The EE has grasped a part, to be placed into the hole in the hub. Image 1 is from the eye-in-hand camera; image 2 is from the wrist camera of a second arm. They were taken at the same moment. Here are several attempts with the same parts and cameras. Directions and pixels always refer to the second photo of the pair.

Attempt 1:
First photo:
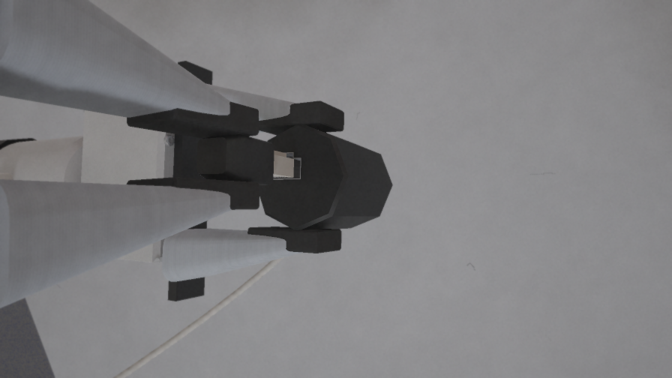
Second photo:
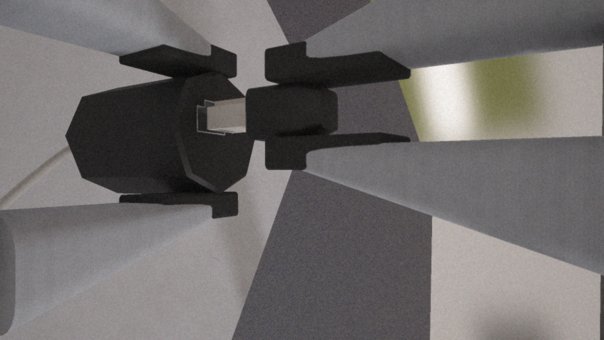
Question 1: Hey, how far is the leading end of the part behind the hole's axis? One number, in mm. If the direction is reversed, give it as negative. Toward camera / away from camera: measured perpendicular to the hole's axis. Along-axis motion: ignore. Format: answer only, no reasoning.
-0.2
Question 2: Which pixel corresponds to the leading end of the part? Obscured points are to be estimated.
[219, 120]

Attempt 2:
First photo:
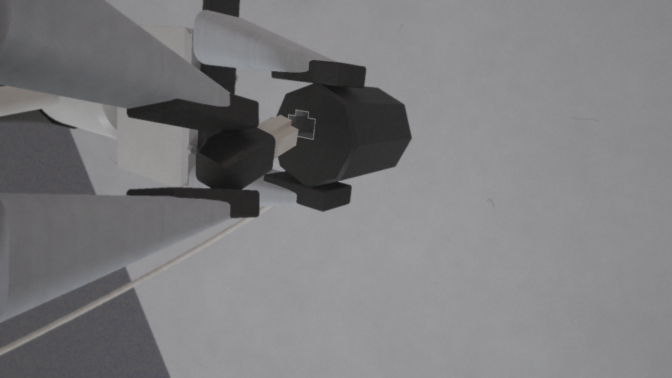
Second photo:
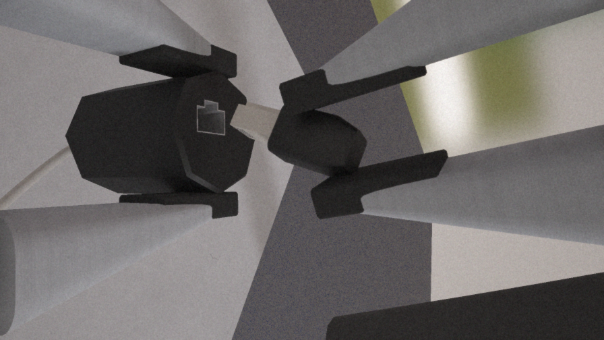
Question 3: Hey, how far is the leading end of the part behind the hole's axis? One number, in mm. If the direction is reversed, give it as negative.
1.1
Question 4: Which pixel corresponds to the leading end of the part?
[243, 121]

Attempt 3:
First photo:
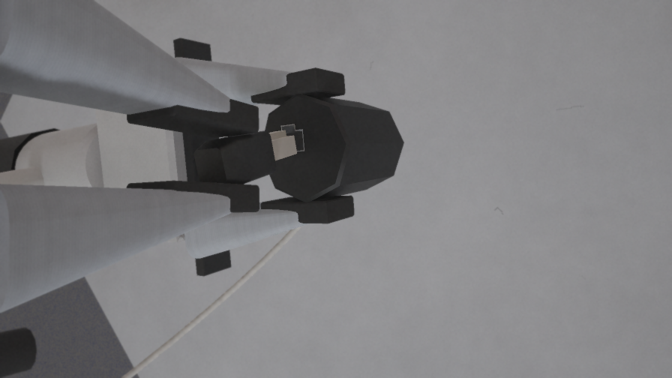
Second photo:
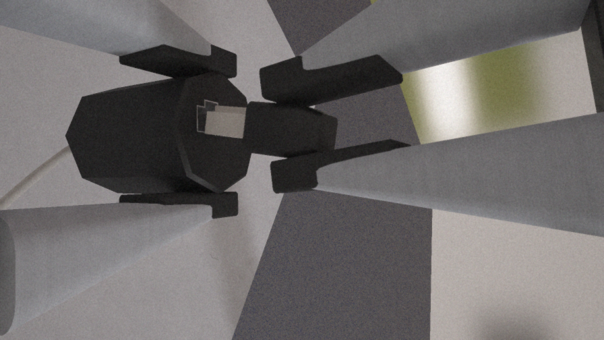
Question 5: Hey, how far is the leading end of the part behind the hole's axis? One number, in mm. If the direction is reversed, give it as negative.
-0.9
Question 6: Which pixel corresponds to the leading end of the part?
[218, 124]

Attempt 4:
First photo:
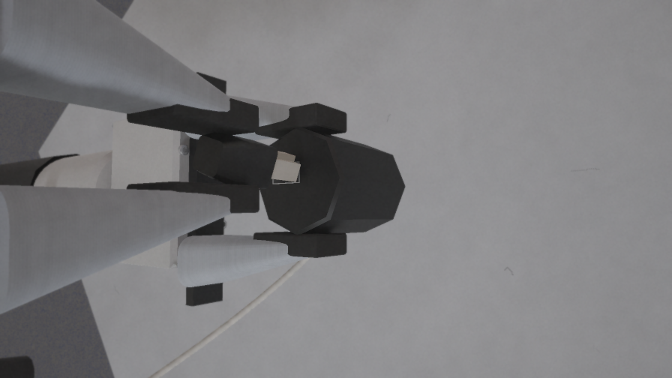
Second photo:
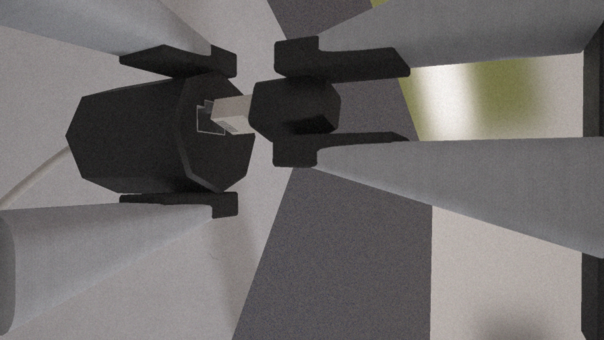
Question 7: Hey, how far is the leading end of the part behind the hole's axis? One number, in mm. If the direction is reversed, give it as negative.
2.8
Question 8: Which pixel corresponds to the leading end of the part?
[223, 117]

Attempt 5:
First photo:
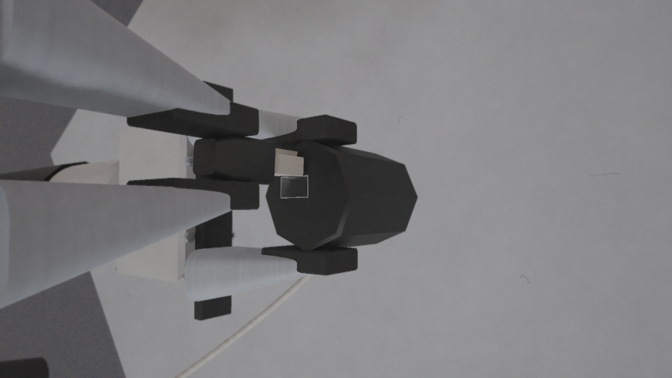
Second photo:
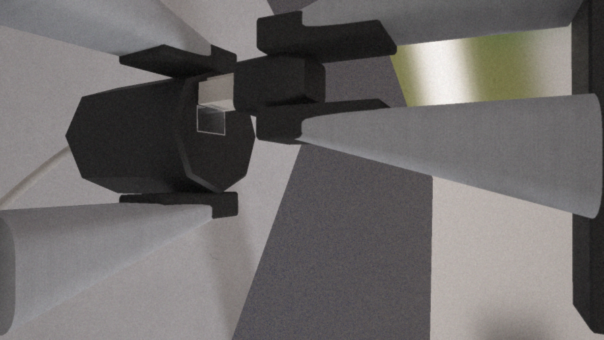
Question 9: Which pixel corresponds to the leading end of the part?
[211, 97]
